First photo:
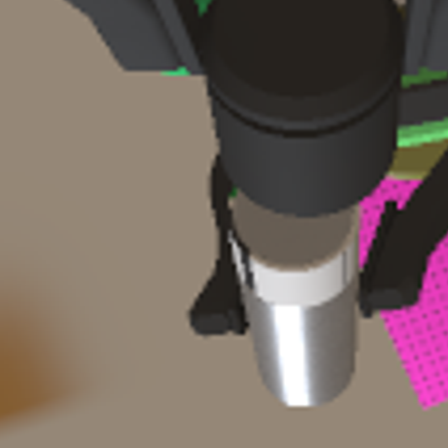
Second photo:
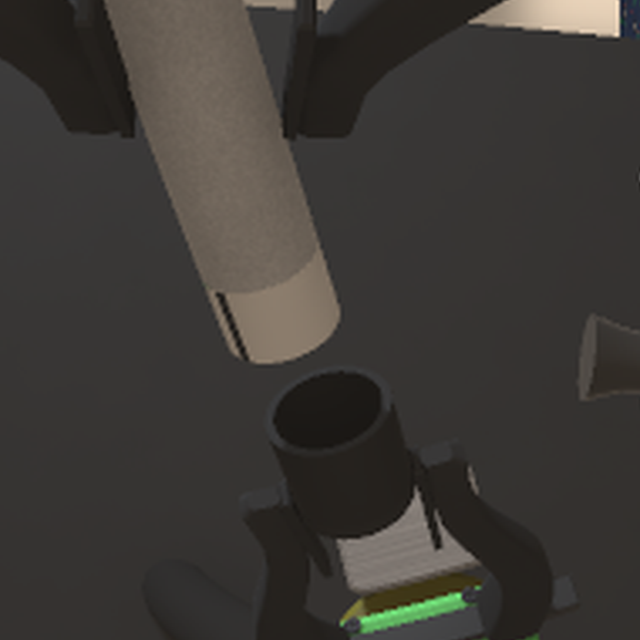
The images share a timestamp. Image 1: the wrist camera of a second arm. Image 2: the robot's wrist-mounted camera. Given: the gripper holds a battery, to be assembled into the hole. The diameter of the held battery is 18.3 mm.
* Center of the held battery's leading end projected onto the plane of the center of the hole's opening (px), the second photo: [312, 408]
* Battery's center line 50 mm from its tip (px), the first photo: [304, 335]
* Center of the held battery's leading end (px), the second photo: [283, 326]
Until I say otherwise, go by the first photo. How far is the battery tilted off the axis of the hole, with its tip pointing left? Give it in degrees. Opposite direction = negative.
0
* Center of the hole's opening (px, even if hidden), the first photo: [307, 137]
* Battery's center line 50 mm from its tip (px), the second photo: [181, 32]
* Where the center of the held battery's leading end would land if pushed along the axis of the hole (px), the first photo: [286, 145]
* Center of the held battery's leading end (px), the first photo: [293, 210]
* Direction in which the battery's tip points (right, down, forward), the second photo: [0.28, 0.89, 0.37]
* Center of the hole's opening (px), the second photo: [327, 408]
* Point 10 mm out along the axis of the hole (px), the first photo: [310, 175]
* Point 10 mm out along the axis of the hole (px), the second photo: [312, 365]
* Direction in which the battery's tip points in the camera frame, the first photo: [0.01, -0.58, -0.82]
